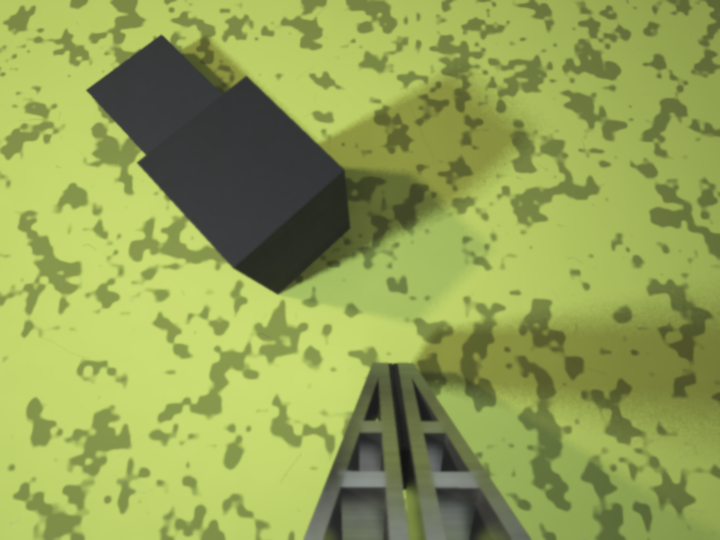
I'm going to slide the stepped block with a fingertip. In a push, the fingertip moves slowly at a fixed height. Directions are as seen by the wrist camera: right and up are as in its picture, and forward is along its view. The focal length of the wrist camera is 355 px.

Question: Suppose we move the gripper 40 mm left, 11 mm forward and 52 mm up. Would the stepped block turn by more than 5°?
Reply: No.
